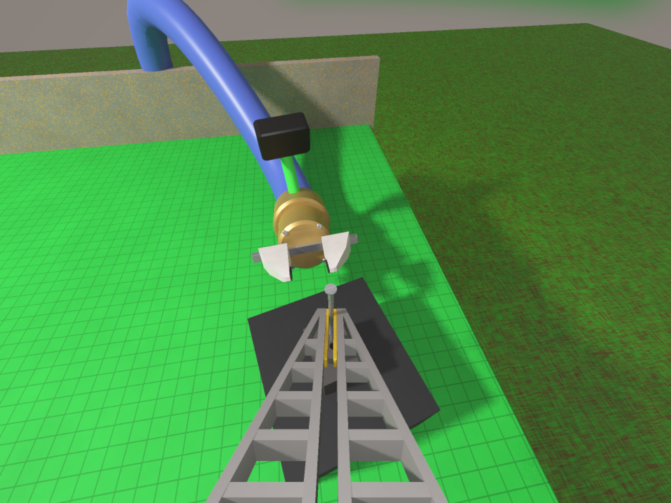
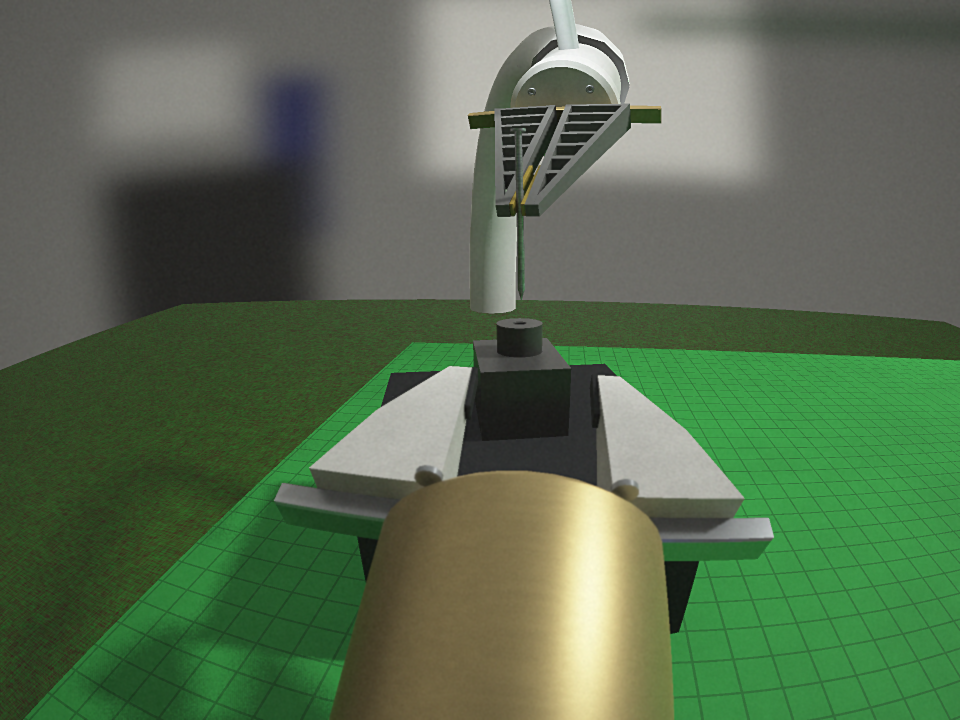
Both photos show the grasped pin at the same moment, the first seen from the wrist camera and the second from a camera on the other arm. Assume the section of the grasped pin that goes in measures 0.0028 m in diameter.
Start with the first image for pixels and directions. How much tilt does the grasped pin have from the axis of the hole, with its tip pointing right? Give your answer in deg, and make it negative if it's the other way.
0

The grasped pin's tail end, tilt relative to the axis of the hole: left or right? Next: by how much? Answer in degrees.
0°

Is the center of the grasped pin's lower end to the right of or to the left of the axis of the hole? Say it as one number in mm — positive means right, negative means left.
-1

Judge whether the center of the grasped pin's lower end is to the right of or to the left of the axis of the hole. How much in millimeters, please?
1 mm left

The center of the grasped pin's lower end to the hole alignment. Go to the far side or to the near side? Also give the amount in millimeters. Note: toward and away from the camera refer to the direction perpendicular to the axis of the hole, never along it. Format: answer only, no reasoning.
1 mm to the far side

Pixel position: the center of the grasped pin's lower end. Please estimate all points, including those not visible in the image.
[332, 341]

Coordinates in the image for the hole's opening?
[333, 345]

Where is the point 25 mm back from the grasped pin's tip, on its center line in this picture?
[331, 325]

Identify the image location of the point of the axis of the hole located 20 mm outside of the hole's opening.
[332, 334]

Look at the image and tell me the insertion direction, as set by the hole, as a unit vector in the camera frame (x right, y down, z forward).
[0.01, 0.64, 0.77]

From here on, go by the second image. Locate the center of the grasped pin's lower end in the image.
[521, 299]

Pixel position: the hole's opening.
[519, 323]

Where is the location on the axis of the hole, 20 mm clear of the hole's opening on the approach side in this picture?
[519, 272]

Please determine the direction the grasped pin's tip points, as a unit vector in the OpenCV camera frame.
[0.03, 0.96, 0.29]

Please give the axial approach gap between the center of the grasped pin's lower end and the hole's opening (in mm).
9

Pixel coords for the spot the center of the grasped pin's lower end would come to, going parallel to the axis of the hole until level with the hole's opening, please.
[521, 322]

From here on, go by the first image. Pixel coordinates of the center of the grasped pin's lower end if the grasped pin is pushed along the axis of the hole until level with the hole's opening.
[332, 346]
